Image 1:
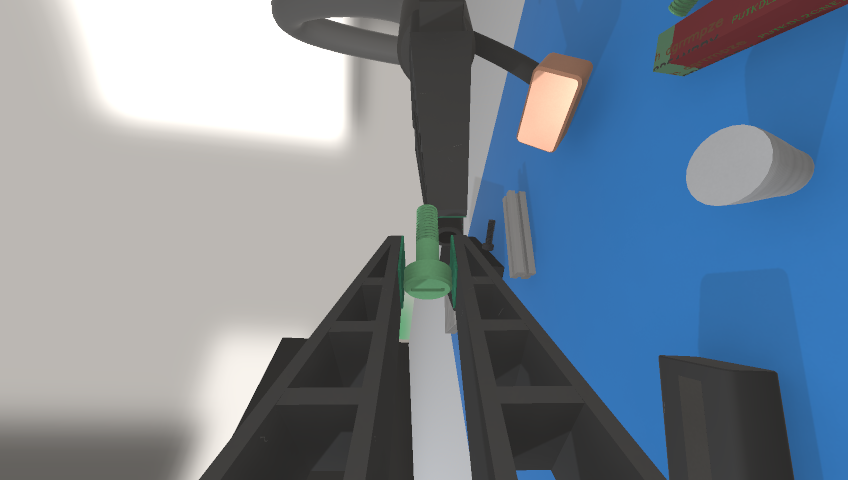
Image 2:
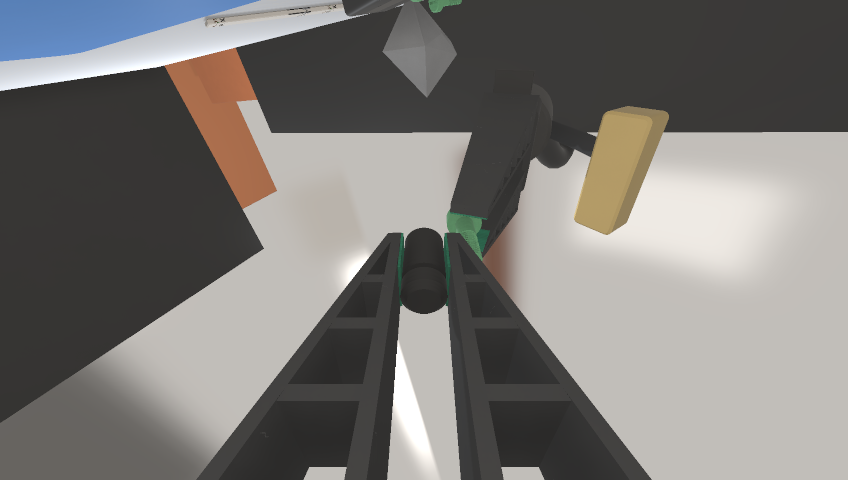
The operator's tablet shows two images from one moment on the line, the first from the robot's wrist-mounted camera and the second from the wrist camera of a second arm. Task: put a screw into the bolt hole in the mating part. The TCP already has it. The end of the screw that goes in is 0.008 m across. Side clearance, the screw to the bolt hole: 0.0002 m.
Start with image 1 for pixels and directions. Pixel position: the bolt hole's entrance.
[447, 237]

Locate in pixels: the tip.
[426, 210]

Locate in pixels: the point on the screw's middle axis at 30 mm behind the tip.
[427, 282]

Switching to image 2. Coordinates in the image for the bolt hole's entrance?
[424, 243]

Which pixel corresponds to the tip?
[472, 261]

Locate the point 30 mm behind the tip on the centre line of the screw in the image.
[463, 220]

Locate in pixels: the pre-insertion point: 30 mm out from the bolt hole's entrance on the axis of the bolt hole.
[424, 203]

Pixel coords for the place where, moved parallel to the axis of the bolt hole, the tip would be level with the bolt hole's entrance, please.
[472, 262]

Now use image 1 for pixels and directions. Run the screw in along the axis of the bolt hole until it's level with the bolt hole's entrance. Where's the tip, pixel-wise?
[426, 209]

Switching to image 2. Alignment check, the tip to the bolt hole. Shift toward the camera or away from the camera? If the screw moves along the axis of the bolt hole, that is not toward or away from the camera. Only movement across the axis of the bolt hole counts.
Toward

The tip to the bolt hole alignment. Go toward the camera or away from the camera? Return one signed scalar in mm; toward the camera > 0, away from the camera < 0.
+11

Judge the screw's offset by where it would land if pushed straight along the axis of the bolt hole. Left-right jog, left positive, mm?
16 mm

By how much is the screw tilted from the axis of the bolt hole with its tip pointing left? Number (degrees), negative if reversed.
0.0
